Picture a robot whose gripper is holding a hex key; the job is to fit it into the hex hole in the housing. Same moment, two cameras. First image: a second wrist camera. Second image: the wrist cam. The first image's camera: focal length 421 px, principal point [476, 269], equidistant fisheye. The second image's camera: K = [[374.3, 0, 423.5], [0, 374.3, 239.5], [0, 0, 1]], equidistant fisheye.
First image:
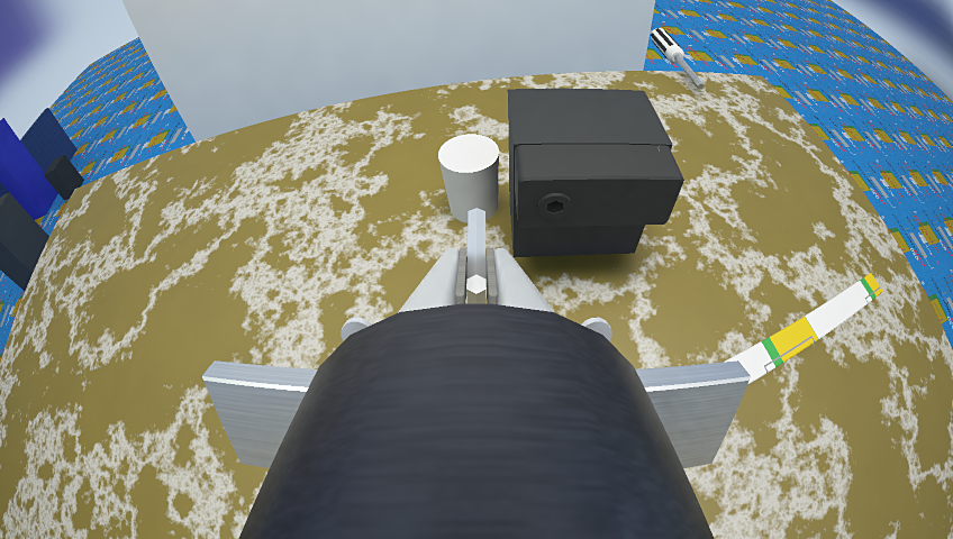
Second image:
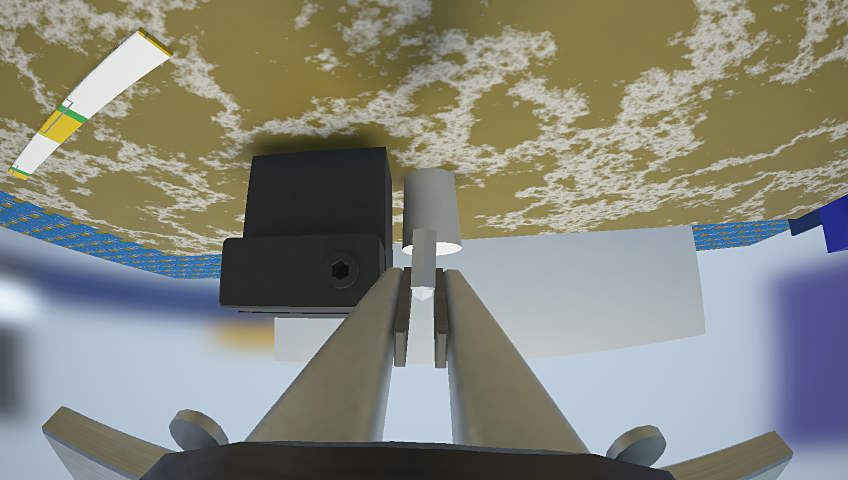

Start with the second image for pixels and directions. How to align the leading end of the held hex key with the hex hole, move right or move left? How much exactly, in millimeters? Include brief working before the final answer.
Tip at [422, 290], hex hole at [340, 269]
Gap along the axis ≈ 10.8 mm
Pushed straight in, it lands at [422, 294]
Its miss has a component of 83.0 px right
Scale that way ≈ 2.63 px/mm
Offset = 83.0 / 2.63 = 31.6 mm
Answer: 31.6 mm left
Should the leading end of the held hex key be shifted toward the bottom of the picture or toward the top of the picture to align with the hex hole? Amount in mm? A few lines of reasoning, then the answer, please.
Tip at [422, 290], hex hole at [340, 269]
Gap along the axis ≈ 10.8 mm
Pushed straight in, it lands at [422, 294]
Its miss has a component of 23.5 px toward the bottom of the picture
Scale that way ≈ 2.62 px/mm
Offset = 23.5 / 2.62 = 9.0 mm
Answer: 9.0 mm up
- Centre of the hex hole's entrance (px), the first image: [555, 207]
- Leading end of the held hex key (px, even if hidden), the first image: [476, 213]
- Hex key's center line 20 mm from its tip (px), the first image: [476, 257]
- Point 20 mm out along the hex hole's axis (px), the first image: [561, 246]
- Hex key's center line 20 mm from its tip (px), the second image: [422, 282]
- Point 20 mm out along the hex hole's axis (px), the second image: [327, 259]
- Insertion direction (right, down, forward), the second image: [-0.01, 0.25, 0.97]
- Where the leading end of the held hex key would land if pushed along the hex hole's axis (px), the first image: [476, 192]
